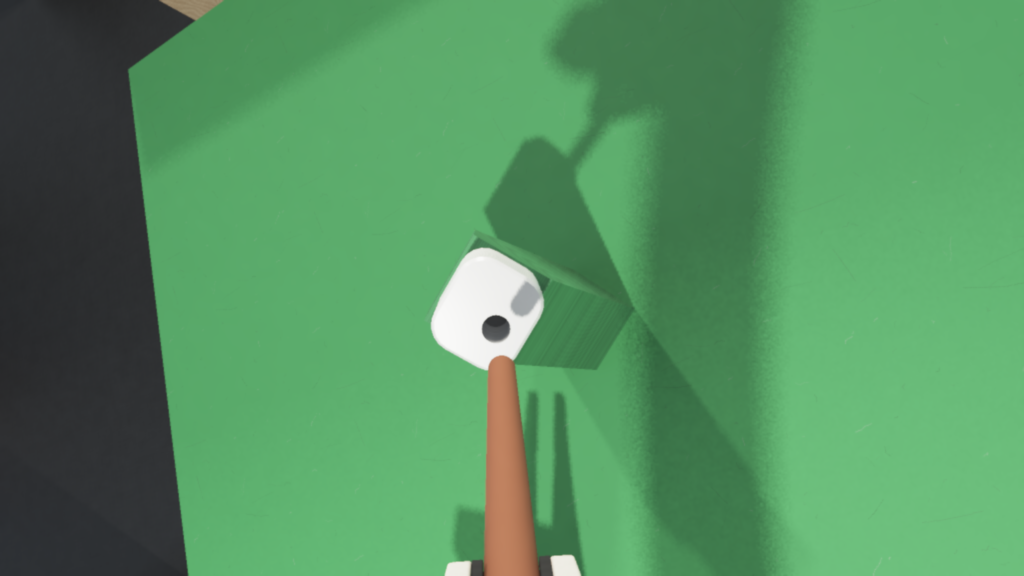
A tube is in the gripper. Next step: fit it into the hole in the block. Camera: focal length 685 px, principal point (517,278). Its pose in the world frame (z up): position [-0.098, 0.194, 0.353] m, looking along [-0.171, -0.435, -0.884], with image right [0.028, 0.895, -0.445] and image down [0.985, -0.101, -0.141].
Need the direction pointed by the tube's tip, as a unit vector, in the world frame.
[-0.33, -0.45, -0.83]

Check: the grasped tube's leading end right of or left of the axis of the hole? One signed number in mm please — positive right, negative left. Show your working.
Tip at (501,368), hole at (496,329)
Gap along the axis ≈ 42.3 mm
Pushed straight in, it lands at (500,335)
Its miss has a component of 4.0 px right
Scale that way ≈ 2.69 px/mm
Offset = 4.0 / 2.69 = 1.5 mm
=> 1.5

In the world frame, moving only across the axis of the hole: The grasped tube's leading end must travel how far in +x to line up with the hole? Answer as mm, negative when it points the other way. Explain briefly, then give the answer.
Move right ≈ -1.5 mm, along [0.02, 0.88, -0.48]
Move down in the image ≈ -2.4 mm, along [0.94, -0.17, -0.28]
x: -1.5 × 0.02 + -2.4 × 0.94 = -2.3 mm
=> -2.3

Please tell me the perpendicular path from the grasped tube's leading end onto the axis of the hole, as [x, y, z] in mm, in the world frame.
[-2.3, -0.9, 1.4]

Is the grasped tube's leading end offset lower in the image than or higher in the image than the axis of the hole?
lower

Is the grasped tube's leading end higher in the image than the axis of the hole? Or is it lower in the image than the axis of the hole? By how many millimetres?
lower, 2.4 mm
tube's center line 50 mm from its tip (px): (504,428)
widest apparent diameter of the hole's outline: 30 px
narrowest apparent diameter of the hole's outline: 29 px
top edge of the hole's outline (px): (495,314)
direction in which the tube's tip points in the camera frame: [-0.04, -0.16, 0.99]
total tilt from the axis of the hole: 0°
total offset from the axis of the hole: 2.8 mm
